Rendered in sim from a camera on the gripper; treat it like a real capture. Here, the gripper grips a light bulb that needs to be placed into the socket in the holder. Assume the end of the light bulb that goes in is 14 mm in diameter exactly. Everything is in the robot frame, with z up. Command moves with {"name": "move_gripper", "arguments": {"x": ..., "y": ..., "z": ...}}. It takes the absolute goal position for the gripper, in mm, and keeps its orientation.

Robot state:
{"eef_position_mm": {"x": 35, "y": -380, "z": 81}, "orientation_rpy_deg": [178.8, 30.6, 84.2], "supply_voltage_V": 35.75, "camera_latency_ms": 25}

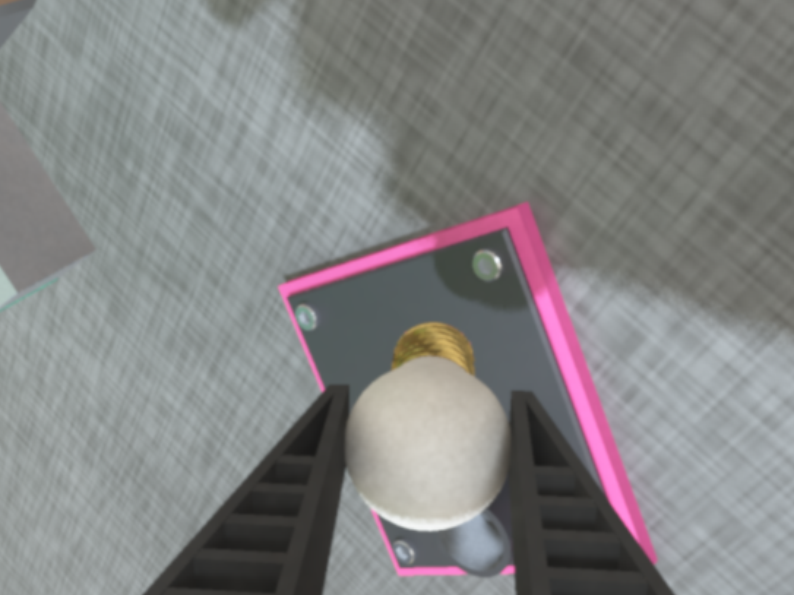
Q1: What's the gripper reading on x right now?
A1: 35
